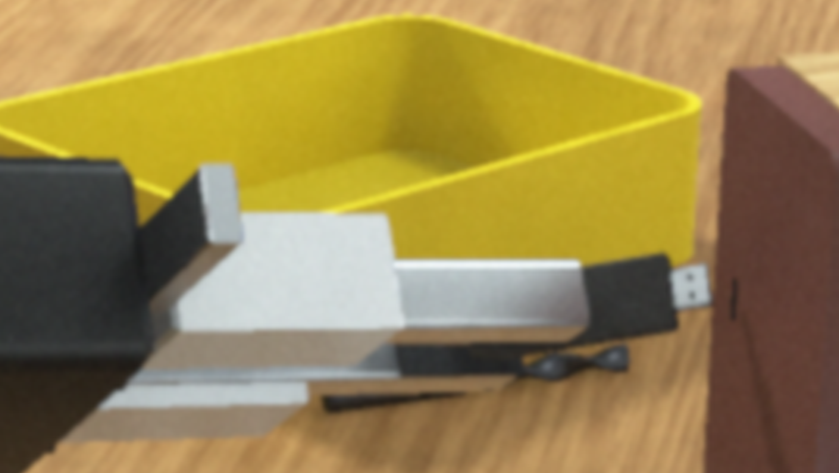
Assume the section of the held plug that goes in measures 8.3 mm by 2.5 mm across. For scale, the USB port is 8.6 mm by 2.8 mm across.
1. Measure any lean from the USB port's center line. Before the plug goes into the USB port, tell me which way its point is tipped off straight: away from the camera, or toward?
Toward

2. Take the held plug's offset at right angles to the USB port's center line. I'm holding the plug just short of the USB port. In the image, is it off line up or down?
up

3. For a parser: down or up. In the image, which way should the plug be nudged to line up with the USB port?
down

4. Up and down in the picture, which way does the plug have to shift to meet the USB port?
Down

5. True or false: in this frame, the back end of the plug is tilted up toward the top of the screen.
False
